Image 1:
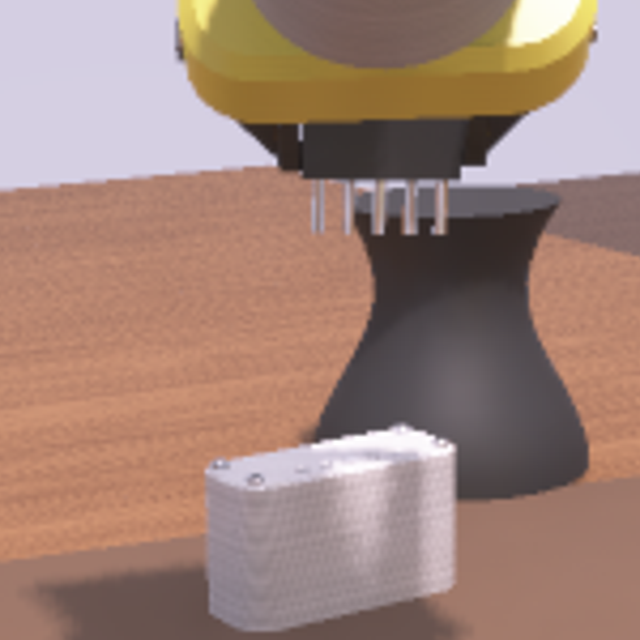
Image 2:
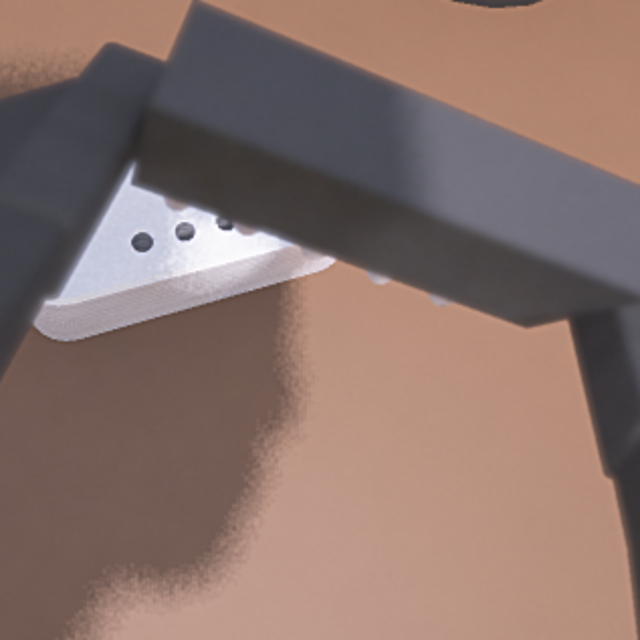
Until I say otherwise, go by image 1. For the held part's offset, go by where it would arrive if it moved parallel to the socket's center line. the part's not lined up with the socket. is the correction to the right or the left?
to the left
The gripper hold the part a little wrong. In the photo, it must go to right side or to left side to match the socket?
Left side
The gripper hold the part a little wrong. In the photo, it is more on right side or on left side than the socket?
Right side
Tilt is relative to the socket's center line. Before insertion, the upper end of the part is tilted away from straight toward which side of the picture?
Right
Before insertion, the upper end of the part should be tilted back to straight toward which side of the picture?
Left
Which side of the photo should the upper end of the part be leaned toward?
The left.
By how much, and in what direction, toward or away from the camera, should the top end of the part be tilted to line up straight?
3° away from the camera
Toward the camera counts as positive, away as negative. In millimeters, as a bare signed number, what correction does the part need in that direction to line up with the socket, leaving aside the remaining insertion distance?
-21
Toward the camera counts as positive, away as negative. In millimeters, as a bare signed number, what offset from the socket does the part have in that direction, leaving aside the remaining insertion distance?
21
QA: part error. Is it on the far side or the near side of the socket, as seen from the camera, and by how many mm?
Near side, 21 mm
